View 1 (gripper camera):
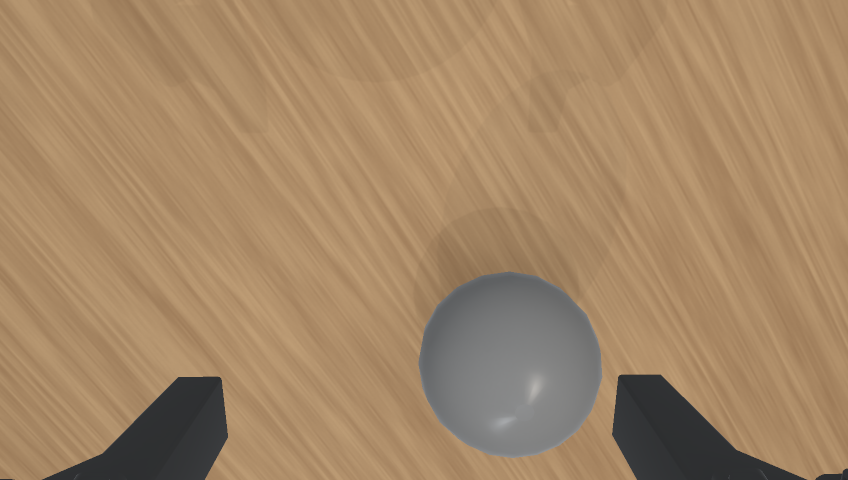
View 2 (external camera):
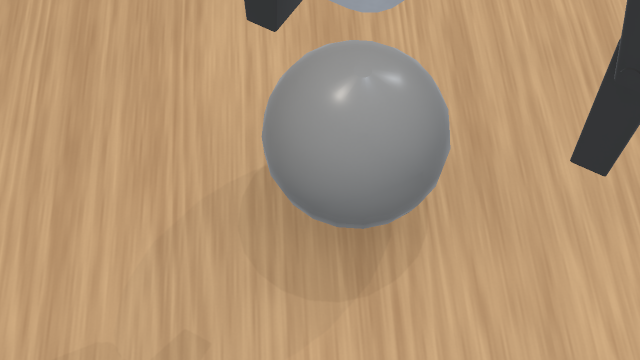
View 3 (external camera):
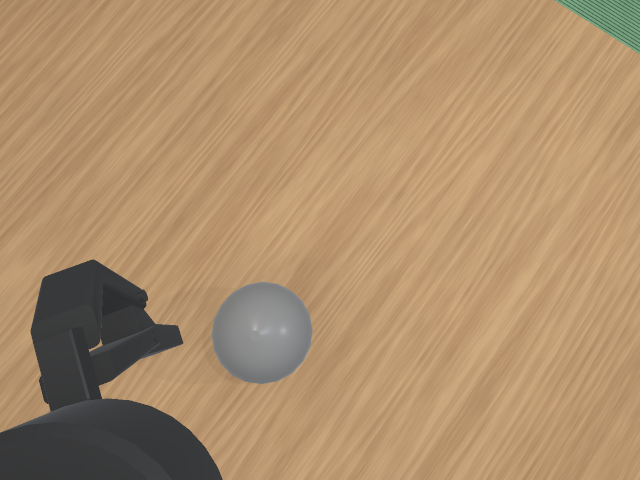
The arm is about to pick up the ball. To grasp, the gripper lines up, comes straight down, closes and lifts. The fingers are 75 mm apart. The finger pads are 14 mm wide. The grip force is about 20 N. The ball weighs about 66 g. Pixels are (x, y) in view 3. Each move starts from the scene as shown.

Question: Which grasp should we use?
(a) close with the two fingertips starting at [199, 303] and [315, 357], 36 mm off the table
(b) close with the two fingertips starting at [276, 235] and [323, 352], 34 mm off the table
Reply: (a)

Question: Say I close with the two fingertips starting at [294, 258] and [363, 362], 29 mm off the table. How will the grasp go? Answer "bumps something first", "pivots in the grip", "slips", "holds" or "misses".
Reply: misses

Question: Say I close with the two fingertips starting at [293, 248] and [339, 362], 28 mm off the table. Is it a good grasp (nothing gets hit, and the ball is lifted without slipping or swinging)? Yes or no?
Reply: No

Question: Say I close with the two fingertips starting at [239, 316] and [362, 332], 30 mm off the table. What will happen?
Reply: A finger hits the ball on the way in.

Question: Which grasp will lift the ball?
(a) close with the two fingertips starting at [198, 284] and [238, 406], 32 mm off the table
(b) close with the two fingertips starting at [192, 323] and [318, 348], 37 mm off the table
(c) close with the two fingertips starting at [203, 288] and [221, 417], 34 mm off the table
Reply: (b)

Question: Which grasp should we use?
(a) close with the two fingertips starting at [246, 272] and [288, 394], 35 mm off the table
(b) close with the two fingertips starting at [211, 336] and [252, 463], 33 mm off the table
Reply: (a)
